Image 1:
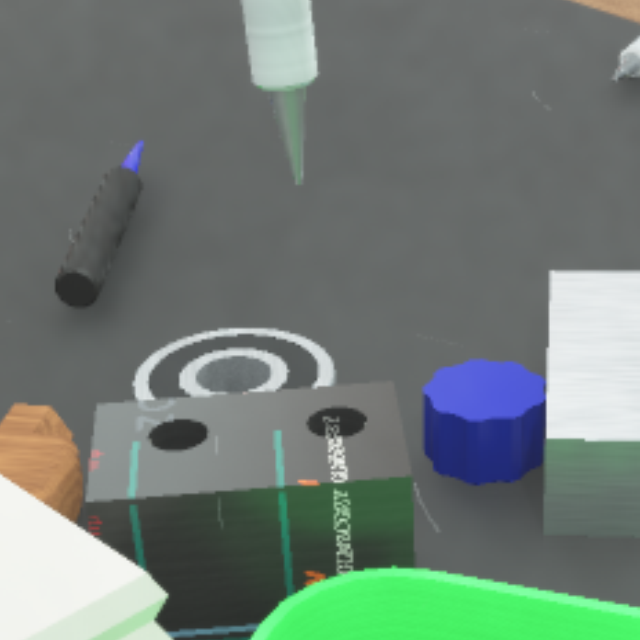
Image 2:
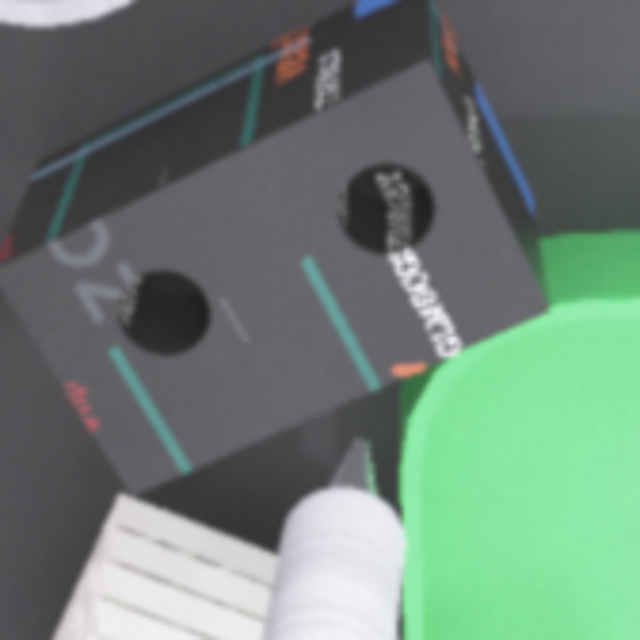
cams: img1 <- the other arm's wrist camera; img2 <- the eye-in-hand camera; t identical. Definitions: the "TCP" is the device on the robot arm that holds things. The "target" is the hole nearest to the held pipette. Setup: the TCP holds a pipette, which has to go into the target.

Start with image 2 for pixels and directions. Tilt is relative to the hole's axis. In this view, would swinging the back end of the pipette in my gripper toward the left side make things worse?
Yes

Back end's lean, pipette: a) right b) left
b

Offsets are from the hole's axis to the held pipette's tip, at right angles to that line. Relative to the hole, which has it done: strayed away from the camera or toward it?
away

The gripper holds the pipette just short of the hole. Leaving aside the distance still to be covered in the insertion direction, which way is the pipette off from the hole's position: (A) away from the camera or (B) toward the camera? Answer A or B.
A

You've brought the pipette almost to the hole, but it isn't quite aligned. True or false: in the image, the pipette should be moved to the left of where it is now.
False

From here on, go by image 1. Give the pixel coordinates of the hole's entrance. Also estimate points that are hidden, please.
(337, 422)

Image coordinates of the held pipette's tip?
(298, 184)

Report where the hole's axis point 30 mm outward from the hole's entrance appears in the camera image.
(328, 276)

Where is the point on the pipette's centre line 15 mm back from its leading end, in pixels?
(287, 96)

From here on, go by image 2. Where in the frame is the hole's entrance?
(386, 209)

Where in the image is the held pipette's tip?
(360, 444)

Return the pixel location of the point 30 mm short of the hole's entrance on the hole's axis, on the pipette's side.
(387, 320)

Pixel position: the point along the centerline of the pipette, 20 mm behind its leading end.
(342, 552)

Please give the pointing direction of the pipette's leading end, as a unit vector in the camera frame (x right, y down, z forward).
[0.12, -0.49, 0.87]

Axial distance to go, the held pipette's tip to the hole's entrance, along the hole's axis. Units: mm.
48.7 mm

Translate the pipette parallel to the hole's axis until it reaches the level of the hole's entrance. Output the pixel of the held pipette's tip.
(364, 244)

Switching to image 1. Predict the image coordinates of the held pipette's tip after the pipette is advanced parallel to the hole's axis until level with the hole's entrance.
(315, 431)

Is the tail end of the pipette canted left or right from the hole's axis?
Left

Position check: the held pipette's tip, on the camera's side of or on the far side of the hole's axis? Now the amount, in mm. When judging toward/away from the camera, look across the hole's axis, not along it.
2.9 mm to the camera's side

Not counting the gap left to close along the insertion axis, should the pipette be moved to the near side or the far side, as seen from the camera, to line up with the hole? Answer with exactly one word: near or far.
far
